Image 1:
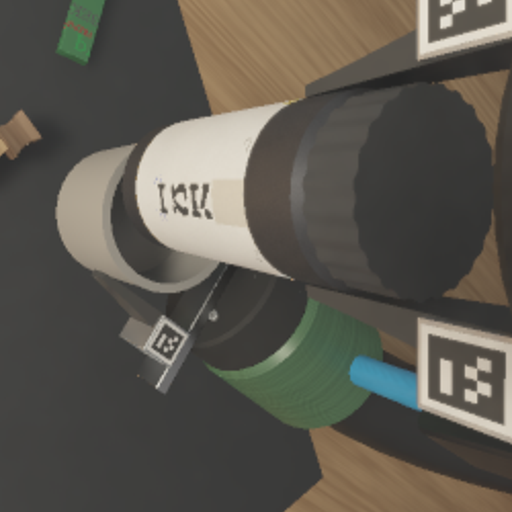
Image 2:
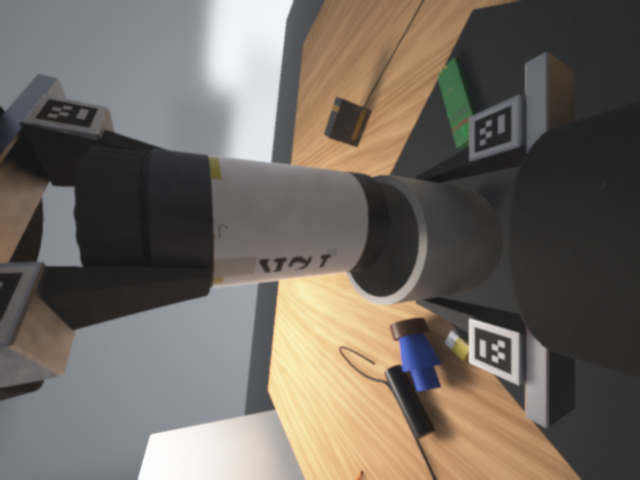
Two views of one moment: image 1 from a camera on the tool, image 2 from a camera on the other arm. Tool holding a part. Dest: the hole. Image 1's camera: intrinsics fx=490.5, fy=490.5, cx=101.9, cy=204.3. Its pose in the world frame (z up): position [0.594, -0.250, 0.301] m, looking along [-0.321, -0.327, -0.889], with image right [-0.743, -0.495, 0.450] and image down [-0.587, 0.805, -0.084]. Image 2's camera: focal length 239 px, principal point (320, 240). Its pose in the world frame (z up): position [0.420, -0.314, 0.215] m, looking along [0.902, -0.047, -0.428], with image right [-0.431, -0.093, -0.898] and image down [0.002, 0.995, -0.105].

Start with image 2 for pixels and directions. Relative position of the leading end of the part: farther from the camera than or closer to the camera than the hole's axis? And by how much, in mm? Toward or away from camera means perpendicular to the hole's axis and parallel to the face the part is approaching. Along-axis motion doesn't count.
farther, 7.7 mm

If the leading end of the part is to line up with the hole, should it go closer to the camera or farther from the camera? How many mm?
closer, 7.7 mm

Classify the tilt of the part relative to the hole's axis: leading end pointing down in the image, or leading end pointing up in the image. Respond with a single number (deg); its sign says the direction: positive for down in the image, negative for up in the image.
-2

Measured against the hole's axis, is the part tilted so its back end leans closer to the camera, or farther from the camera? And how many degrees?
closer, 1°

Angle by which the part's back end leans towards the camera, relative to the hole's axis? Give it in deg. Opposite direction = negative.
1
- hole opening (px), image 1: (172, 215)
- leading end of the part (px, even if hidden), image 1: (175, 186)
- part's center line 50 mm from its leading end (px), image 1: (269, 189)
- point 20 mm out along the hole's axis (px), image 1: (203, 217)
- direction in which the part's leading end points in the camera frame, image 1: [-0.40, -0.05, 0.91]
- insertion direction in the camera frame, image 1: [-0.41, -0.01, 0.91]
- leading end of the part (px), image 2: (358, 222)
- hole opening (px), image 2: (373, 240)
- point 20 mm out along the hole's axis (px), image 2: (336, 240)
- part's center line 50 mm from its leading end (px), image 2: (255, 222)
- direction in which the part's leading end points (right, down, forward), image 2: [0.89, -0.03, 0.46]
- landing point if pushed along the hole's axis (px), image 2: (363, 222)
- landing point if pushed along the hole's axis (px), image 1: (170, 186)
